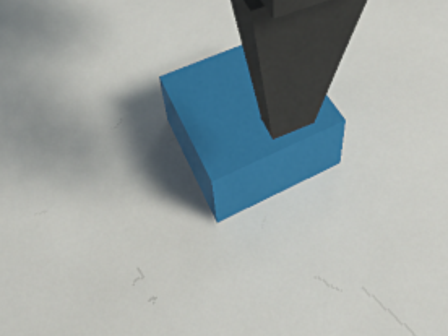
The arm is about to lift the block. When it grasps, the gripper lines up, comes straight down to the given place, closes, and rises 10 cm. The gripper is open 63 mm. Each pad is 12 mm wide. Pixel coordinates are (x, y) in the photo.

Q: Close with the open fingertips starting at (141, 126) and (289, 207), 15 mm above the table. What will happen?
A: It slips out as the fingers close.
